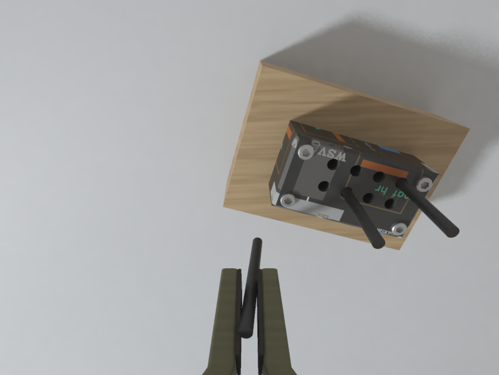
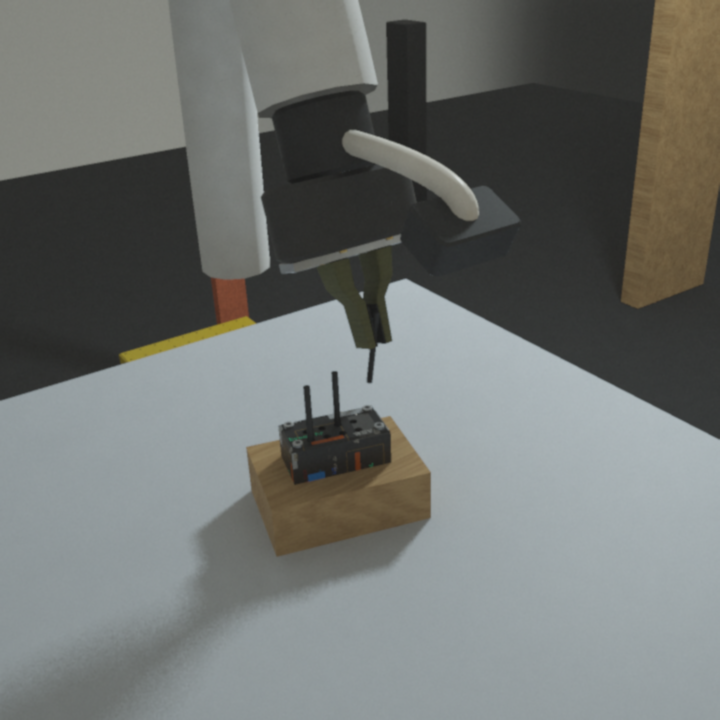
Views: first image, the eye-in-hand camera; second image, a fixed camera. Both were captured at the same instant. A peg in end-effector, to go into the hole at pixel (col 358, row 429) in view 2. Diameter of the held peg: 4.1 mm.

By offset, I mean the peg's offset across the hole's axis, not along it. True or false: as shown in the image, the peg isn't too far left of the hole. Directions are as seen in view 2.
True
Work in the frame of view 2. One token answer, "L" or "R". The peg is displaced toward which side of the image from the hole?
R
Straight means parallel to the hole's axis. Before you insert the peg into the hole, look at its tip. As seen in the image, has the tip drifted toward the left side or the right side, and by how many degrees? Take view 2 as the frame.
The left side, 7 degrees
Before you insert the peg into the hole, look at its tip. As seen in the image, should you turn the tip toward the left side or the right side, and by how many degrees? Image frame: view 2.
The right side, 7 degrees
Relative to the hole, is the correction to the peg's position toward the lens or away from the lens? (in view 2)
Toward the lens
